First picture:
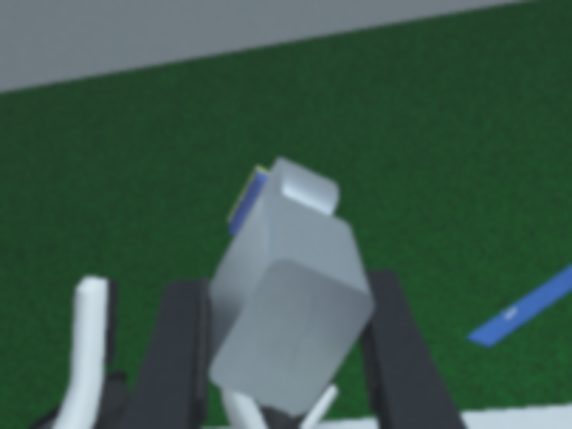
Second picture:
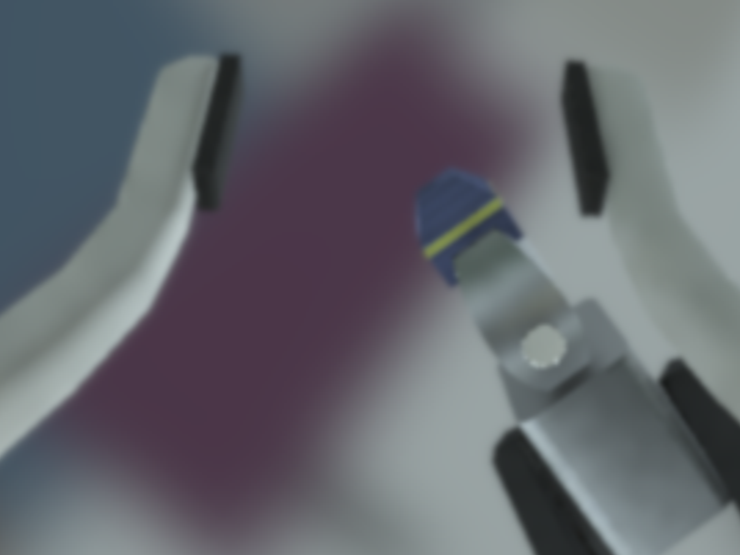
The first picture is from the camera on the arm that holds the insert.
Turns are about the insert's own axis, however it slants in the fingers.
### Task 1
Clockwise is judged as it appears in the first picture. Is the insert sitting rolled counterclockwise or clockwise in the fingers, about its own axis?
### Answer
Clockwise
